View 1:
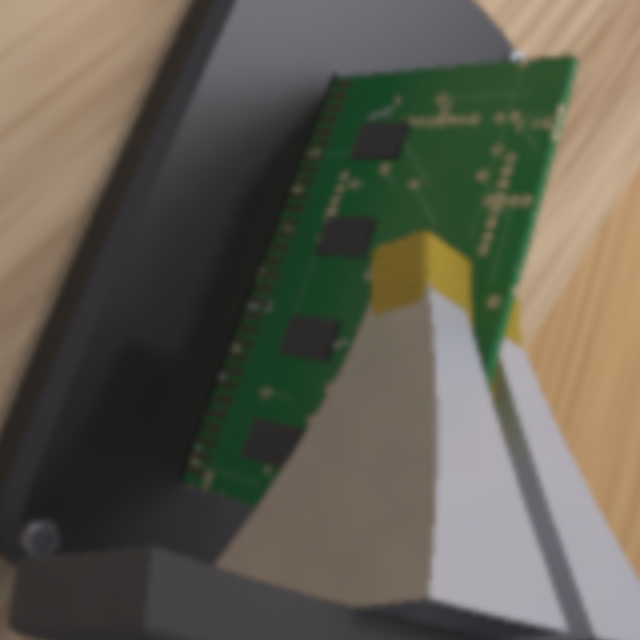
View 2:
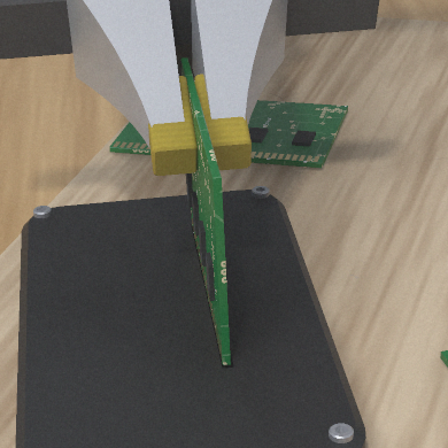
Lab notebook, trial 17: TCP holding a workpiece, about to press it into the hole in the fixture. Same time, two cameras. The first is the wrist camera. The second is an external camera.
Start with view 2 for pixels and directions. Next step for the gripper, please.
It's lined up and straight, so push it straight in.
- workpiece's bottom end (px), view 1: [264, 271]
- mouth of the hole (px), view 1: [263, 269]
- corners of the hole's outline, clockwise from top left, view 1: [332, 72], [342, 81], [190, 484], [177, 478]
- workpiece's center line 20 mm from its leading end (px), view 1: [374, 281]
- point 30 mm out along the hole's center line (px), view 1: [435, 283]
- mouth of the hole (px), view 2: [210, 289]
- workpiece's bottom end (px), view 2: [209, 288]
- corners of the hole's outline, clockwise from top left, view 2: [191, 225], [200, 224], [233, 366], [222, 367]
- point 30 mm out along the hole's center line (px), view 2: [204, 162]
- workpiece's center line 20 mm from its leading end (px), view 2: [204, 206]
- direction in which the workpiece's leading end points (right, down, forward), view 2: [0.05, 0.79, 0.61]
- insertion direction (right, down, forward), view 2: [0.04, 0.79, 0.61]
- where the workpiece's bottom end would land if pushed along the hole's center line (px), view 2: [209, 289]
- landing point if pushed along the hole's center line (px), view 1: [263, 270]
